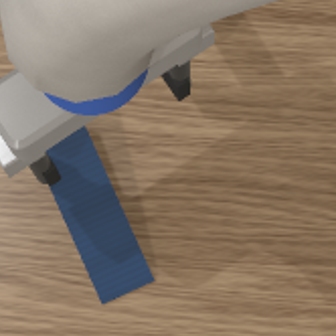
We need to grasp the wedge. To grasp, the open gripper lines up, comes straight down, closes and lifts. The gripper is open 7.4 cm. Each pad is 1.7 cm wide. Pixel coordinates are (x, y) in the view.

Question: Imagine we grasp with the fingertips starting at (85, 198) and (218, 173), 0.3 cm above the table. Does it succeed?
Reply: No.
